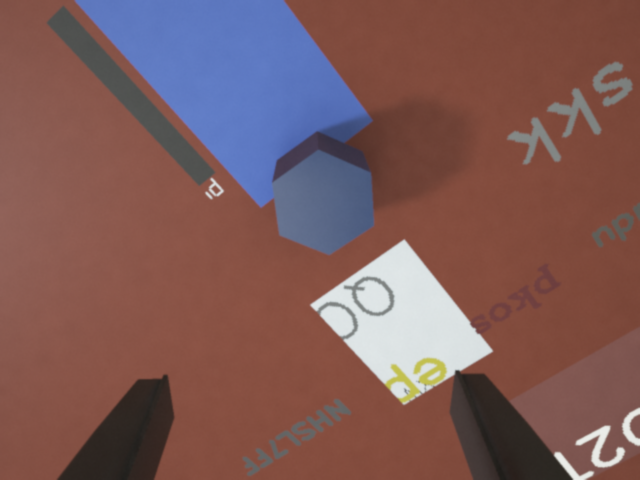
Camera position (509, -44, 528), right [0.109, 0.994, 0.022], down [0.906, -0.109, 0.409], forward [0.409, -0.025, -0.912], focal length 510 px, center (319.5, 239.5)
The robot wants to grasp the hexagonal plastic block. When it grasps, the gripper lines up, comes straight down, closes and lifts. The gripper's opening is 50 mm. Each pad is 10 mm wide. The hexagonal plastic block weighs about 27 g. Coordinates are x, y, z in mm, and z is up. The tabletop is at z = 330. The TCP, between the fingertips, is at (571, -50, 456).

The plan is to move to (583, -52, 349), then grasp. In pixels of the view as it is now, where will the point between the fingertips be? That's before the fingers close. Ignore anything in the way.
(310, 224)

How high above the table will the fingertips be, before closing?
19 mm

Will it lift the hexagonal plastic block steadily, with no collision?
Yes.

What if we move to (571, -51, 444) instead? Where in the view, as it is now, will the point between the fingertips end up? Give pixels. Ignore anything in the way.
(308, 350)

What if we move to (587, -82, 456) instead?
(159, 475)
